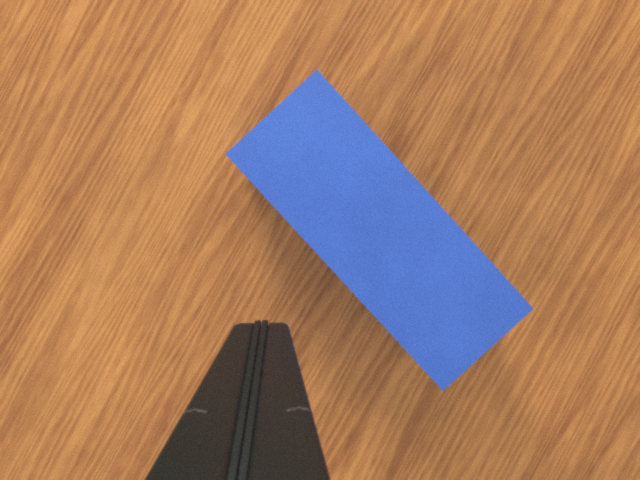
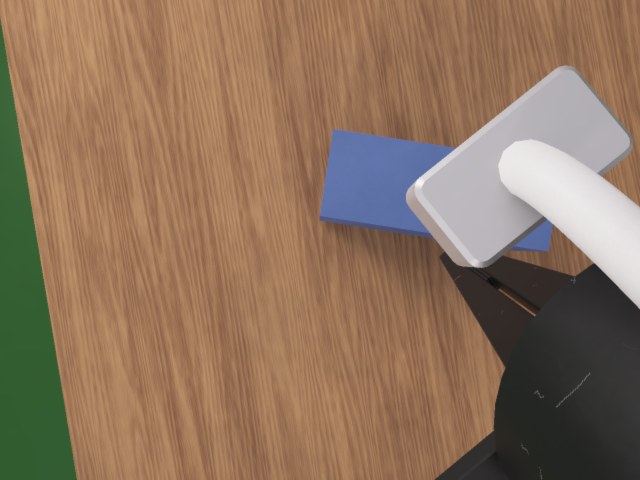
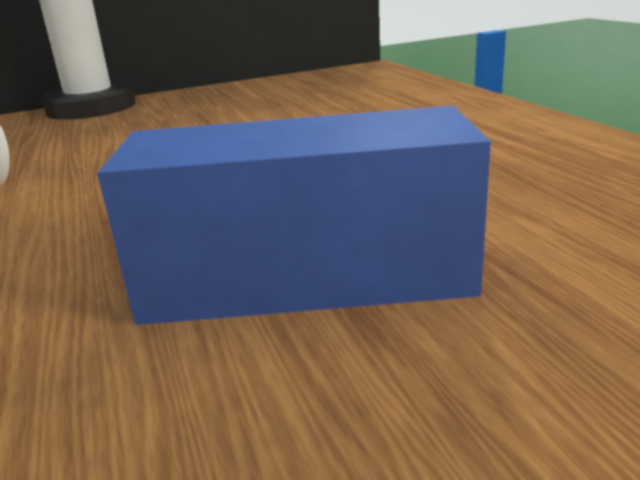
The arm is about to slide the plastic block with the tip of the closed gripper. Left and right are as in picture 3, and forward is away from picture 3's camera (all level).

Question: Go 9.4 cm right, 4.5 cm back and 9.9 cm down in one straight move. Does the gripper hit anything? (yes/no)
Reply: no
